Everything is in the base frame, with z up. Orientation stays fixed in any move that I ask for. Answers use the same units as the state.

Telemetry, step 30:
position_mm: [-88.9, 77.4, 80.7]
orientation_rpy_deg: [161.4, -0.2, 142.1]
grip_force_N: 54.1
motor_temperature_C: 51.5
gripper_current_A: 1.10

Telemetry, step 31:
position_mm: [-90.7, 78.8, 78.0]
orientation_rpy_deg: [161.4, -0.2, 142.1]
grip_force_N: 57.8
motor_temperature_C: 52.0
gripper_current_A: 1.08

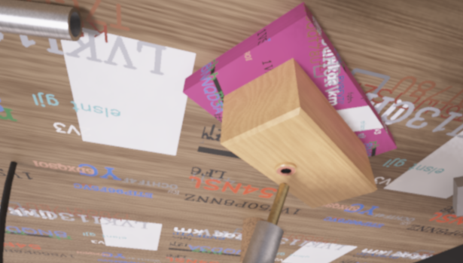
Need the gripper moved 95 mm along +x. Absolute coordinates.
[4.3, 78.8, 78.0]

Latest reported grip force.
57.8 N

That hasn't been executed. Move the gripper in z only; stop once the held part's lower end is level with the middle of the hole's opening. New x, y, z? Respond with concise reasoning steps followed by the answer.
Now at [-90.7, 78.8, 78.0]
Move by [0.0, 0.0, -6.9]
x: -90.7 + 0.0 = -90.7
y: 78.8 + 0.0 = 78.8
z: 78.0 - 6.9 = 71.1
Answer: [-90.7, 78.8, 71.1]
